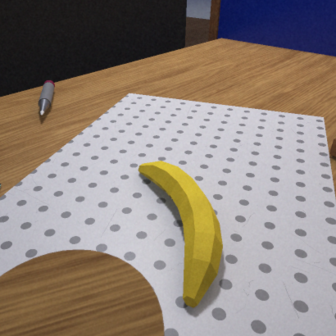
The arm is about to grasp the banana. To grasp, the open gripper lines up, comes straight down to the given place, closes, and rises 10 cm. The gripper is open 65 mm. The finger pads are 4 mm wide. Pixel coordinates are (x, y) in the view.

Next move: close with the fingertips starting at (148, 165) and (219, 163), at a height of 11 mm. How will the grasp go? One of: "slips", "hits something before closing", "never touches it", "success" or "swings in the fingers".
hits something before closing
